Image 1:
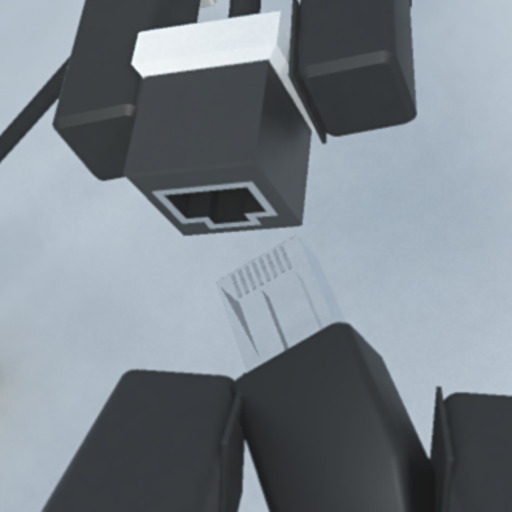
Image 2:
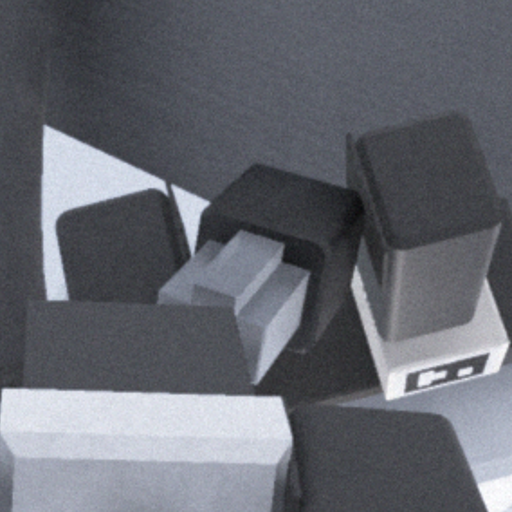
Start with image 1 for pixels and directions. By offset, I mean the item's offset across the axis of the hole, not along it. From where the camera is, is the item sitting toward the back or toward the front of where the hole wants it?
front
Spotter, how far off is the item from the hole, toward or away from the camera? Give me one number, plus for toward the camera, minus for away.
+4.2 mm
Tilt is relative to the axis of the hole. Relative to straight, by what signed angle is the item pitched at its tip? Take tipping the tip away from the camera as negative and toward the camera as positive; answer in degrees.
-14°
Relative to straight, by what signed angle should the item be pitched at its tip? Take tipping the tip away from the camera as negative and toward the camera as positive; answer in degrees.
+14°
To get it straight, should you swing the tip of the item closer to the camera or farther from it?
closer
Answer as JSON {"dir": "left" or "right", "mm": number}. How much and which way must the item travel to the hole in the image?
{"dir": "left", "mm": 7.7}
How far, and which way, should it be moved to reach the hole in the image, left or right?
7.7 mm left
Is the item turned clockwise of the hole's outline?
No.
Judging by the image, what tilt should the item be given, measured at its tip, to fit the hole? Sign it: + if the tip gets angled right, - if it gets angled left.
23°
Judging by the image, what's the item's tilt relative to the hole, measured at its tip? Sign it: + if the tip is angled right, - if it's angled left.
-23°
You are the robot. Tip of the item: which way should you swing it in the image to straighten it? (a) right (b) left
a
